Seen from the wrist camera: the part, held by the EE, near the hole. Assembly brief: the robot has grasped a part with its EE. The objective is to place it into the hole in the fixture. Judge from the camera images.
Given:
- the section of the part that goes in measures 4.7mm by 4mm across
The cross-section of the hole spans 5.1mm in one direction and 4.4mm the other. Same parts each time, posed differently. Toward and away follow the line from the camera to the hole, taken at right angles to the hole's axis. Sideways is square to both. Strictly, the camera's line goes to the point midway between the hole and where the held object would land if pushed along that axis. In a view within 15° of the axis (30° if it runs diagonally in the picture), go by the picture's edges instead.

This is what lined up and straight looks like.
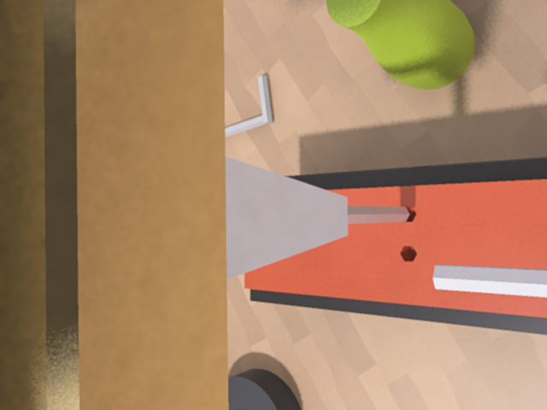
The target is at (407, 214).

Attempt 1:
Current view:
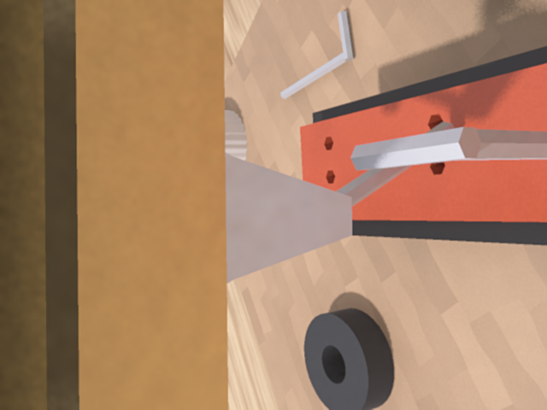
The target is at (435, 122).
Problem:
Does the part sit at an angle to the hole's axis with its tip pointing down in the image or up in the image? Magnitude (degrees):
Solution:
up, 25°
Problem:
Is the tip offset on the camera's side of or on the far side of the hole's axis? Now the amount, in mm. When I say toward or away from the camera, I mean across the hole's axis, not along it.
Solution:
camera's side, 7 mm
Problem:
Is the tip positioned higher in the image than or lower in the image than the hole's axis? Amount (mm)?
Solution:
lower, 1 mm
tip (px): (448, 129)

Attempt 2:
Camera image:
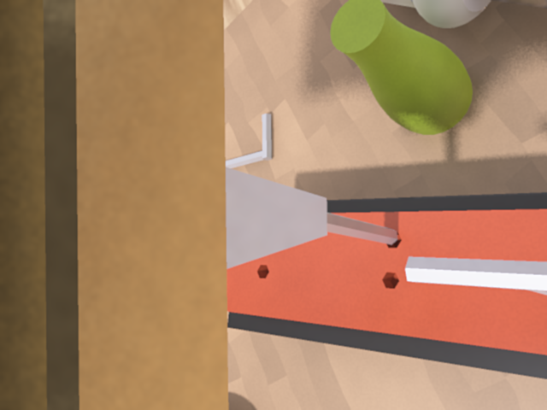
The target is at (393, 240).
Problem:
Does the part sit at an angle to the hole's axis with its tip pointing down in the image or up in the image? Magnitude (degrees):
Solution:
up, 2°
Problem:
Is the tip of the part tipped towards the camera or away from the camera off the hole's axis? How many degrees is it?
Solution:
towards, 1°
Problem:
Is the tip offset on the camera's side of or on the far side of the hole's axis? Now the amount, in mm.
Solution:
far side, 1 mm
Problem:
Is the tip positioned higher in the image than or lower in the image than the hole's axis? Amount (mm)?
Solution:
higher, 1 mm
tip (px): (390, 236)

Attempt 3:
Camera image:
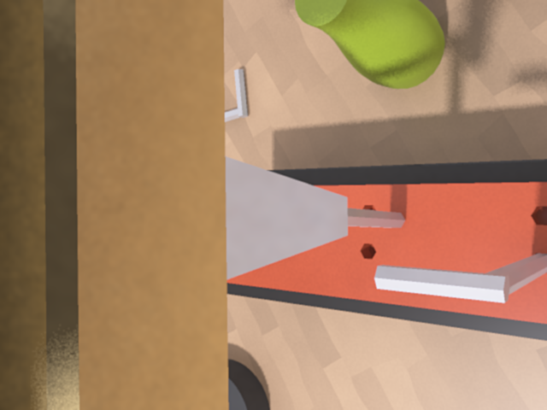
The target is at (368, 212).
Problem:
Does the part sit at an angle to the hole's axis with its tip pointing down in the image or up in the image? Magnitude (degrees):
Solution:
down, 2°
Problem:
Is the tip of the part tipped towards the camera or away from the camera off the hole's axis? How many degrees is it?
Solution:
0°
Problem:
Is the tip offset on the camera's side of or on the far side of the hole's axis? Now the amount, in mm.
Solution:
camera's side, 9 mm
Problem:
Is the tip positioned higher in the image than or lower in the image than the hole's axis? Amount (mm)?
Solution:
lower, 2 mm
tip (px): (397, 220)

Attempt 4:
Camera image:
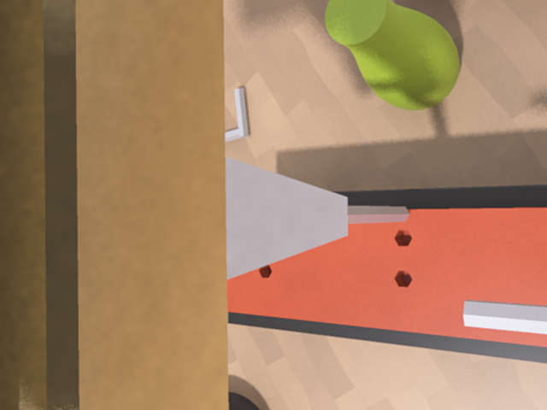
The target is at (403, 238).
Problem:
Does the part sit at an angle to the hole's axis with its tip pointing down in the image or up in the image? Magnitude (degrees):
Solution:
up, 1°
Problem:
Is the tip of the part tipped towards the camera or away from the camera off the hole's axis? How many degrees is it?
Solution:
towards, 6°
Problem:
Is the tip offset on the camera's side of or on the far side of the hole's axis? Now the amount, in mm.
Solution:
0 mm
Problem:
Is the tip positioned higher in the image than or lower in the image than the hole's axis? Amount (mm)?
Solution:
higher, 7 mm
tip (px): (401, 214)

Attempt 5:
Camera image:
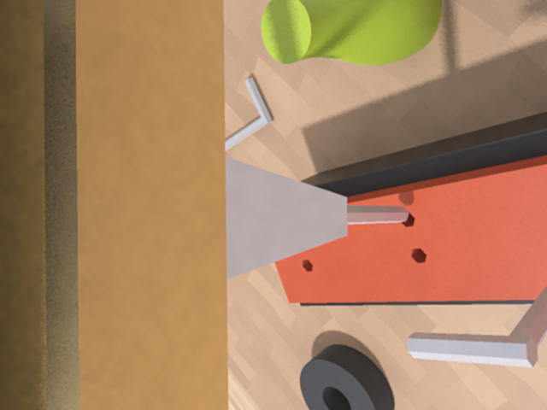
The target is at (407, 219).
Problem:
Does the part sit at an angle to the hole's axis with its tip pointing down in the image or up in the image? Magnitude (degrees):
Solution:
down, 12°
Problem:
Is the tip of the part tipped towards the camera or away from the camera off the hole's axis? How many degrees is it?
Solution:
away, 16°
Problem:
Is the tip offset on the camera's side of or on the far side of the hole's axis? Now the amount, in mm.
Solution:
camera's side, 3 mm
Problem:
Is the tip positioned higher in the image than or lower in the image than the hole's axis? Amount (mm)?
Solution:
higher, 2 mm
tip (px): (401, 214)

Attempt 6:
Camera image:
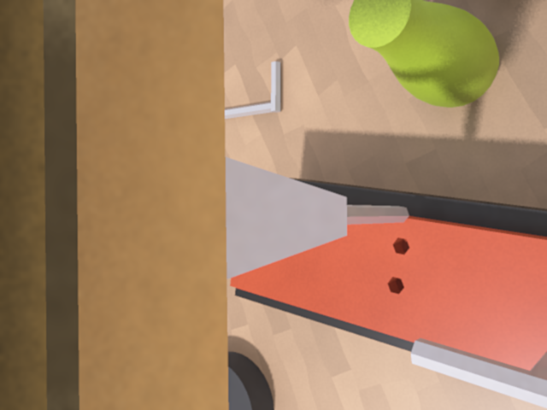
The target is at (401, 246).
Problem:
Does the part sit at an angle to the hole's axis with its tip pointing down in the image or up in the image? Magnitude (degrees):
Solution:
0°
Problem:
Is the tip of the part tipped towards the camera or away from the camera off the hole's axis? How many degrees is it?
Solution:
0°
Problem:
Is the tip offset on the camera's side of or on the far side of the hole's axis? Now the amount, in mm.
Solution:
camera's side, 1 mm
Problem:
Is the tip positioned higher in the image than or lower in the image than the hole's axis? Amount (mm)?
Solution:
higher, 9 mm
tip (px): (401, 214)

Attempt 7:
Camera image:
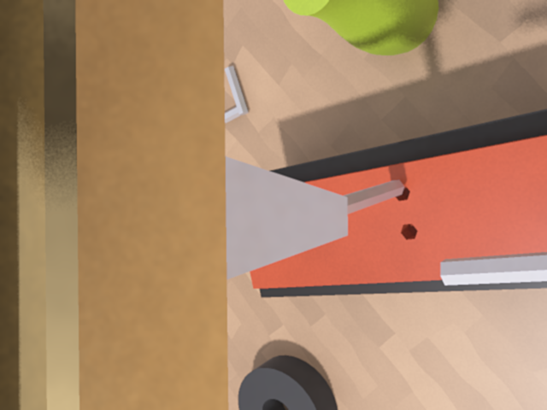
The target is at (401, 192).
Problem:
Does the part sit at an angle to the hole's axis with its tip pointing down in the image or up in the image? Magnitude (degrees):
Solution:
0°
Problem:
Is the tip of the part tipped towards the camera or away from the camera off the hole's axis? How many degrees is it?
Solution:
0°
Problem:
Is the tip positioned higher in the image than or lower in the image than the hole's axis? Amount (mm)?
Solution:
higher, 2 mm
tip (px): (396, 187)
